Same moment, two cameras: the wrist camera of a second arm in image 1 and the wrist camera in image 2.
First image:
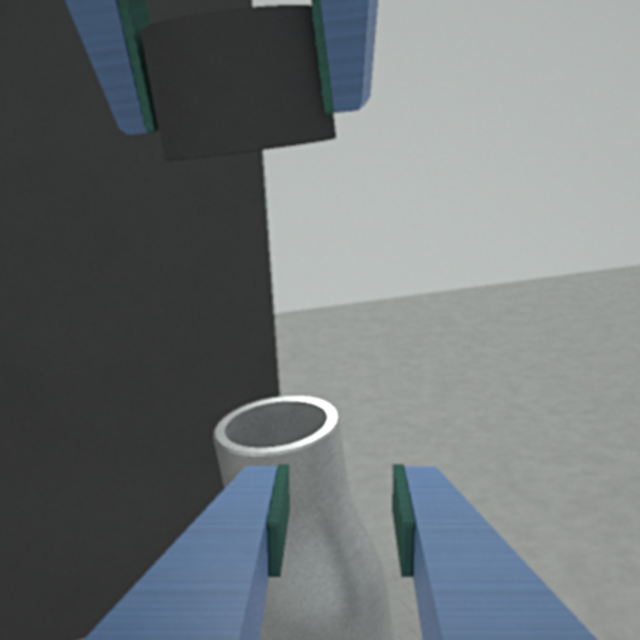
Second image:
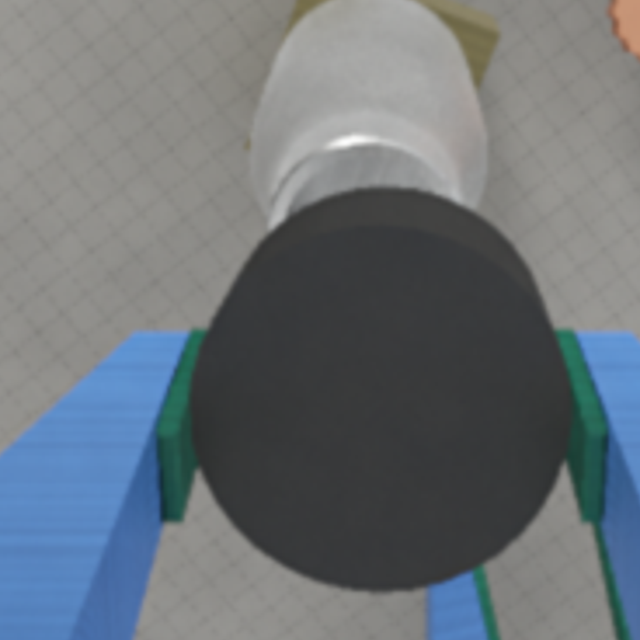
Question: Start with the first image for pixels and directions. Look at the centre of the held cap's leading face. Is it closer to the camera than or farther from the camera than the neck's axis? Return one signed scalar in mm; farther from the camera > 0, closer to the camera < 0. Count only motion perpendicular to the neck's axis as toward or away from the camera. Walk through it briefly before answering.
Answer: The first image: leading end at (251, 149), neck at (276, 423)
The second image: leading end at (385, 347), neck at (365, 236)
Let g be the gap along the axis, d the offset away from the first image's camera, and s the offset to the right in the first image
s ≈ 4.5 mm
In the first image it looks 55.8 mm out along the axis: 0.9 g + 0.43 d - 0.01 s = 55.8
In the second image it looks 11.8 mm out along the axis: 0.29 g - 0.89 d - 0.35 s = 11.8
Solving: g = 59.9 mm, d = 4.5 mm
So: 4.5
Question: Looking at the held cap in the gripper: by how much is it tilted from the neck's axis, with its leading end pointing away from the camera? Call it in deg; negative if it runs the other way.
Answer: -7
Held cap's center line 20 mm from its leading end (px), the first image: (235, 42)
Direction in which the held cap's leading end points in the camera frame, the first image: [0.12, 0.93, 0.36]
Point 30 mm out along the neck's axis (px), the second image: (363, 305)
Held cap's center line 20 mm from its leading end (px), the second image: (380, 402)
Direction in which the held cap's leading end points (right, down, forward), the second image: [0.02, -0.22, 0.97]
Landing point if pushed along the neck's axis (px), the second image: (384, 198)
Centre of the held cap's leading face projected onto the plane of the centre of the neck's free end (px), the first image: (294, 411)
